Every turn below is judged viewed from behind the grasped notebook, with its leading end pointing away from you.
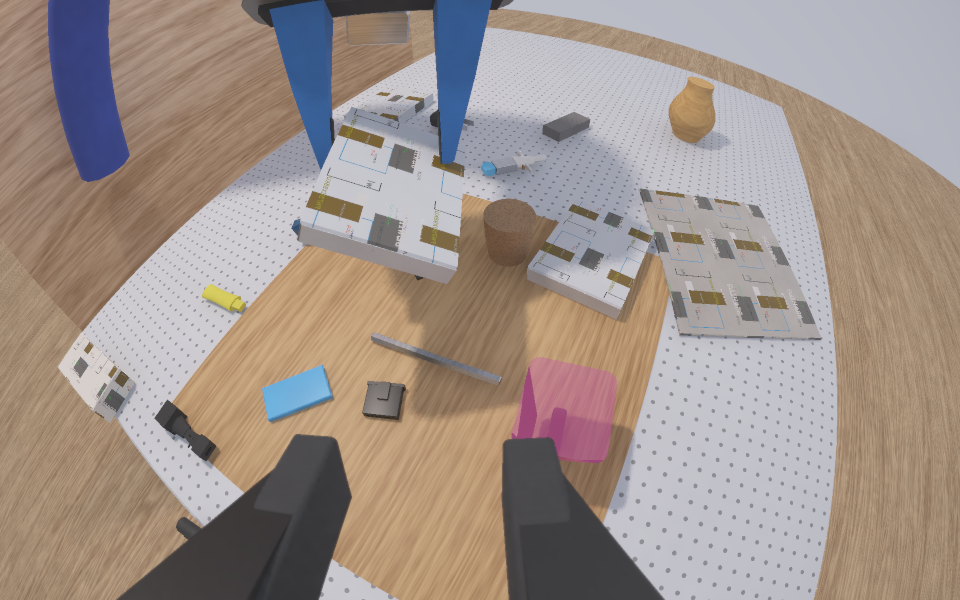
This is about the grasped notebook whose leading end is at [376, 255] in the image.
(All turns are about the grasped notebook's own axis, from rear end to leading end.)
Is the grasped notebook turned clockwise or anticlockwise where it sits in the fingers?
anticlockwise
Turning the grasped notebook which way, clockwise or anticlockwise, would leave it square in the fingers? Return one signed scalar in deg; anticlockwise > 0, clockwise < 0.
-21.5
